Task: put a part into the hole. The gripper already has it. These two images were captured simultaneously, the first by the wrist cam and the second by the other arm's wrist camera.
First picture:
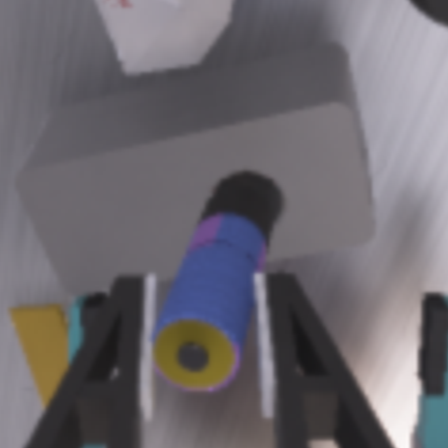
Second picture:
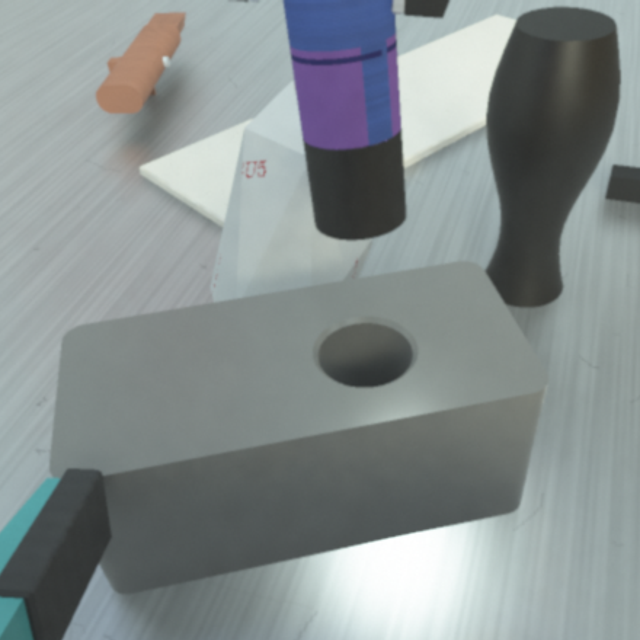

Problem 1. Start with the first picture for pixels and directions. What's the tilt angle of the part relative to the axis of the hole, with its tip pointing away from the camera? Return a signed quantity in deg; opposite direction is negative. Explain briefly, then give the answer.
Tip at (239, 217)
50 mm back along its center line: (193, 355)
If it were straight, that would be at (217, 387)
The difference has a component of 26.6 px closer to the camera
At about 4.81 px/mm, that's 26.6 / 4.81 = 5.5 mm
Its rear end leans asin(5.5 / 50) = 6° that way, so its tip points farther from the camera
Answer: 6
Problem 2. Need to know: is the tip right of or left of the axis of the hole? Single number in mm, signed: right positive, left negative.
-1.4
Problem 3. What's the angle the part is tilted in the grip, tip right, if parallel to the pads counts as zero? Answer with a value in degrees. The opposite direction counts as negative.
10
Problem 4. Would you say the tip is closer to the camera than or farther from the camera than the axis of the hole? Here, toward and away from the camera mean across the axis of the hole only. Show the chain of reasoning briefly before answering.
The first picture: tip at (239, 217), hole at (247, 204)
The second picture: tip at (360, 220), hole at (365, 350)
Let g be the gap along the axis, d the offset away from the first picture's camera, and s the offset to the right in the first picture
s ≈ -1.4 mm
In the first picture it looks 2.7 mm out along the axis: 0.52 g + 0.85 d + 0.01 s = 2.7
In the second picture it looks 20.1 mm out along the axis: 0.73 g - 0.67 d - 0.1 s = 20.1
Solving: g = 19.4 mm, d = -8.7 mm
Answer: Closer
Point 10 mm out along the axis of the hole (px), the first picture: (244, 228)
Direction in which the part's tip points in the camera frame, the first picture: [0.17, -0.51, 0.84]
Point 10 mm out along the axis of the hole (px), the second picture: (363, 302)
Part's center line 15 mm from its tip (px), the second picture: (351, 123)
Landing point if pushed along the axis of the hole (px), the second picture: (363, 316)
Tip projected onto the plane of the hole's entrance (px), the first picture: (245, 169)
